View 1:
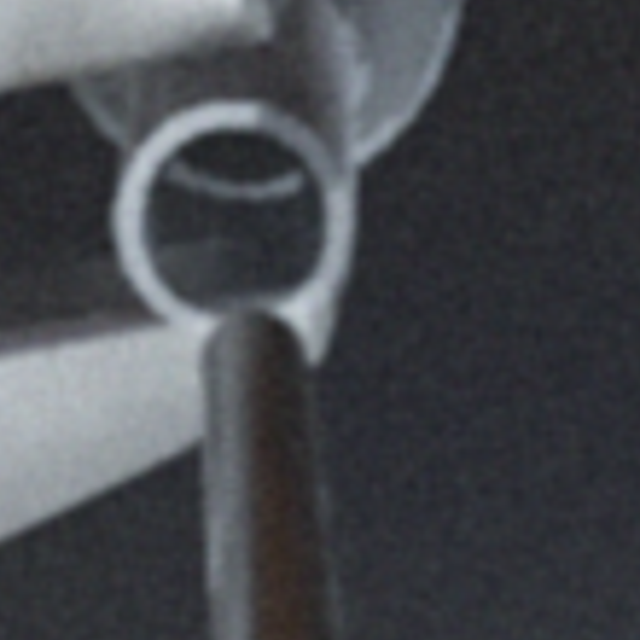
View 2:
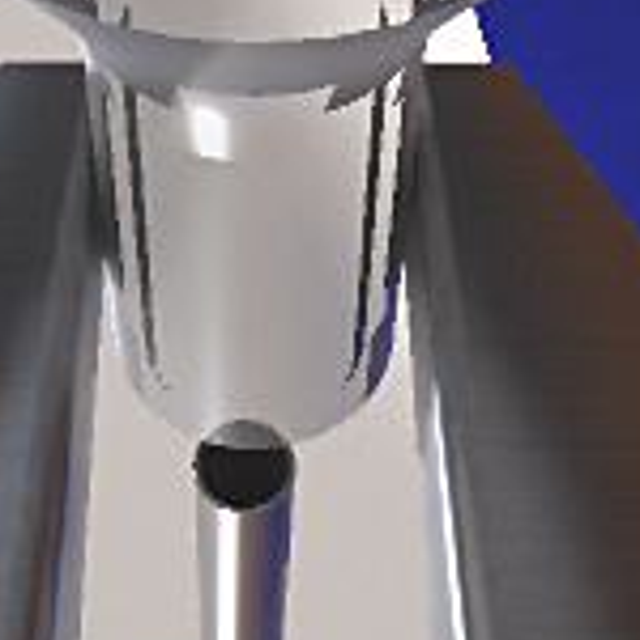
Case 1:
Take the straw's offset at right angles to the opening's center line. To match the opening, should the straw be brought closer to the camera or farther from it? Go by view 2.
Closer
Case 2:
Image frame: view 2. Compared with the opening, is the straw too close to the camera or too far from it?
Too far
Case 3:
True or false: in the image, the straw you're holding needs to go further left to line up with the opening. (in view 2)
False
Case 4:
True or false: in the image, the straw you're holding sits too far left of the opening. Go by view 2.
True
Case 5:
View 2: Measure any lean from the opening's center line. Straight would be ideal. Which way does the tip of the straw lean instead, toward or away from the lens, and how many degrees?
Toward the lens, 3°
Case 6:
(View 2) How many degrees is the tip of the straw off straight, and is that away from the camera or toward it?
3°, toward the camera
